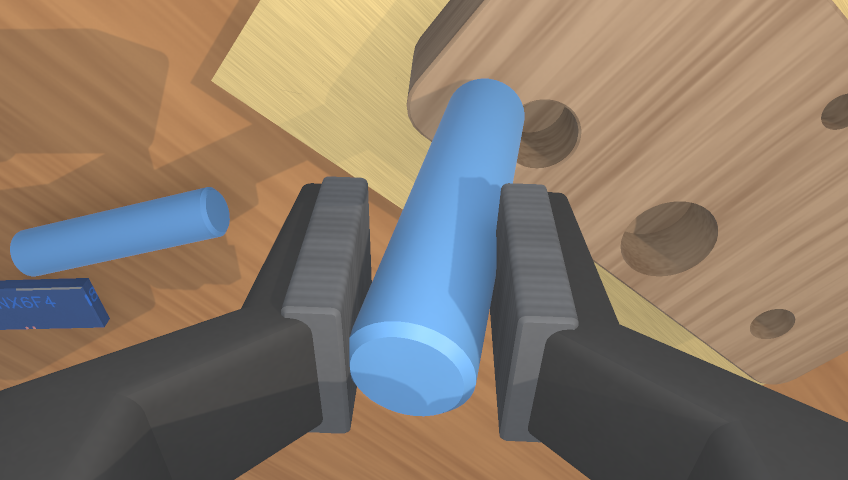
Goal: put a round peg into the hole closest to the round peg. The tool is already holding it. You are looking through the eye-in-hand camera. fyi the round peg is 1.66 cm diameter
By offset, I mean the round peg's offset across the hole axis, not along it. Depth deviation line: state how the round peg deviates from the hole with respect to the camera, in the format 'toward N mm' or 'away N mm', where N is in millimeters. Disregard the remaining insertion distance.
toward 10 mm

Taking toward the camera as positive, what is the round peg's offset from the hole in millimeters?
10 mm

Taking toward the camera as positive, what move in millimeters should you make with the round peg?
-10 mm

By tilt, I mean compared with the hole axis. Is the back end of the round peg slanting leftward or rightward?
It slants leftward.

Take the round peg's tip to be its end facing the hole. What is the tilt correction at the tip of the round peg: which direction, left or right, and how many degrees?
Left, 9.9°

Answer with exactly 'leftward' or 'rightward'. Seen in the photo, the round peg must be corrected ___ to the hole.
rightward

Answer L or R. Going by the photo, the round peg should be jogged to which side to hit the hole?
R

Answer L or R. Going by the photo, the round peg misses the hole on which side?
L
